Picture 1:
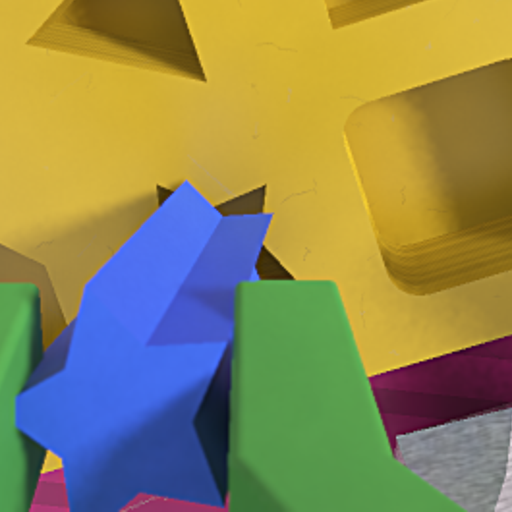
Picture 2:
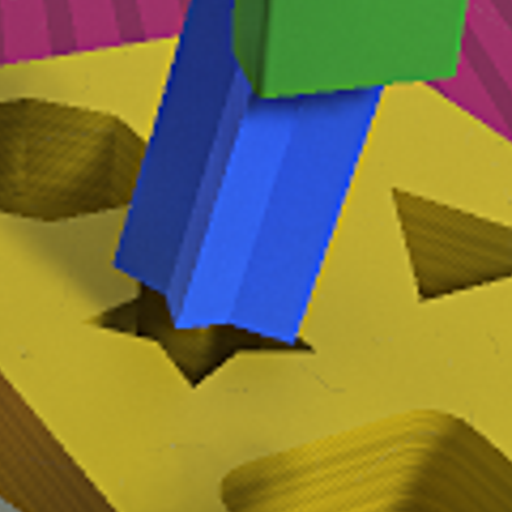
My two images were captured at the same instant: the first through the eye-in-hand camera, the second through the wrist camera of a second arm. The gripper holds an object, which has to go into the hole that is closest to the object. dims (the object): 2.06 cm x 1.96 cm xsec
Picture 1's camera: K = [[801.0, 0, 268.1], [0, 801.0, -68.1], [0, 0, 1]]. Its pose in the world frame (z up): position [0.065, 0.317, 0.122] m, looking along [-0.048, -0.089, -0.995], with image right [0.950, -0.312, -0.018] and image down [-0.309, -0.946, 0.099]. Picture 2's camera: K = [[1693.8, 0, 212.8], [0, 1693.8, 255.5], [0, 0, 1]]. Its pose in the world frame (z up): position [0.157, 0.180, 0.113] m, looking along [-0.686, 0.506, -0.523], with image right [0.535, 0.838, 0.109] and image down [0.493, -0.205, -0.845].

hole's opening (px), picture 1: (212, 256)
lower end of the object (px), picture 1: (208, 258)
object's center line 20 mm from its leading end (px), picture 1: (178, 313)
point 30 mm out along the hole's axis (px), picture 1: (186, 404)
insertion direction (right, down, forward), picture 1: [0.02, -0.10, 0.99]
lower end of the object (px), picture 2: (212, 294)
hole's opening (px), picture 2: (201, 315)
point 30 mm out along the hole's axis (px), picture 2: (234, 54)
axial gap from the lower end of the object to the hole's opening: 0.25 cm
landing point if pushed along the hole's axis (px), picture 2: (210, 313)
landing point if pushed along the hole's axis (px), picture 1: (210, 249)
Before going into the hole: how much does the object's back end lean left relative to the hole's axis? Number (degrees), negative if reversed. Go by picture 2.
-10
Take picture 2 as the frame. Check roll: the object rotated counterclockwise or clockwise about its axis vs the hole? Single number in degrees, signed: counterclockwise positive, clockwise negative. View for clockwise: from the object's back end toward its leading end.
-18
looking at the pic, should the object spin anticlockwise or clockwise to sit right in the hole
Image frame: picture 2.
anticlockwise
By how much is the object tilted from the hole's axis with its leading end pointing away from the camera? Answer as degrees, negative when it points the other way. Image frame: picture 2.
-8
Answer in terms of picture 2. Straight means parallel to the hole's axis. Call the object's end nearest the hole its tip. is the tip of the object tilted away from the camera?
no
